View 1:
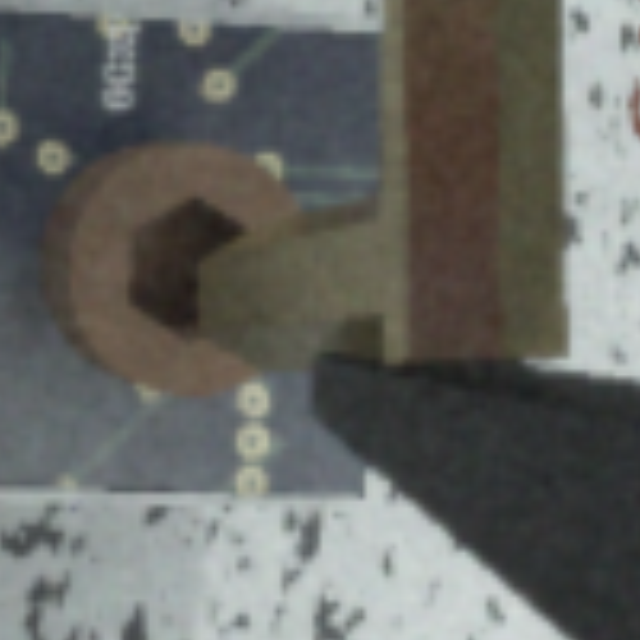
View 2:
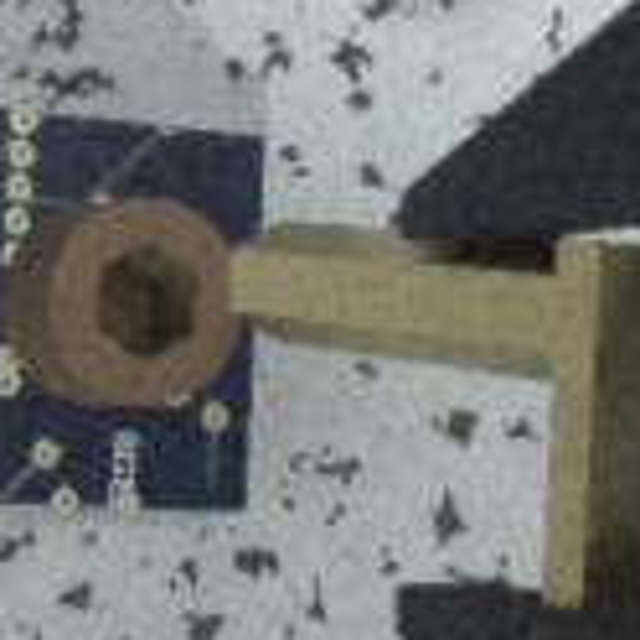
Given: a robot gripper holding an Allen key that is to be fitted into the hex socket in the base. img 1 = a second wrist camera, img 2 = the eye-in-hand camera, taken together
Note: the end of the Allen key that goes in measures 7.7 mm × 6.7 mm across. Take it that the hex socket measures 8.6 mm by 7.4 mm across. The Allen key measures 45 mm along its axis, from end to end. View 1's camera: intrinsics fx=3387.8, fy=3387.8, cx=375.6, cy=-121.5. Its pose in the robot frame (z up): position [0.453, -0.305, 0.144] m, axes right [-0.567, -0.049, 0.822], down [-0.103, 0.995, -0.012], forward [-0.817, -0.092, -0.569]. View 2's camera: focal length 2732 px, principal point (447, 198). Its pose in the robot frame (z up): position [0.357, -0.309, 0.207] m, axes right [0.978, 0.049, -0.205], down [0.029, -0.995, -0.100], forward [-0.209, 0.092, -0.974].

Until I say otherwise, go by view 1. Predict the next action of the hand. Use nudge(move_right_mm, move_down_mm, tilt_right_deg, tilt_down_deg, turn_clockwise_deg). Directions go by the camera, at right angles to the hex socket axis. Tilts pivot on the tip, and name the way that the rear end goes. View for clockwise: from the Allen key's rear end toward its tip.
nudge(0.6, -0.8, 1, 4, 2)
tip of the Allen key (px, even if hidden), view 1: (261, 298)
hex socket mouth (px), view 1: (193, 269)
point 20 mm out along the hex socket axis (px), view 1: (272, 283)
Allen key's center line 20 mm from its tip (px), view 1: (350, 284)
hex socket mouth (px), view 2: (147, 300)
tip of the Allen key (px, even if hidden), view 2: (274, 280)
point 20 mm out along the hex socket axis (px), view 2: (267, 293)
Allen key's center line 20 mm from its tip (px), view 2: (425, 296)
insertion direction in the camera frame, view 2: [-0.48, 0.06, 0.88]
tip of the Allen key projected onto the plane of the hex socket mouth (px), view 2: (155, 289)
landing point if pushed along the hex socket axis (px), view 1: (183, 283)
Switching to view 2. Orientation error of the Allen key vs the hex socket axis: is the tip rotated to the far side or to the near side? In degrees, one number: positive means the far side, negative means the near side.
-0.7
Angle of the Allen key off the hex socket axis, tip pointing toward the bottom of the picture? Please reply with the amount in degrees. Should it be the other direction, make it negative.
-4.4
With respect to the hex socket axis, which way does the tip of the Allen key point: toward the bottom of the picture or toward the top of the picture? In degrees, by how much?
4.4 degrees up
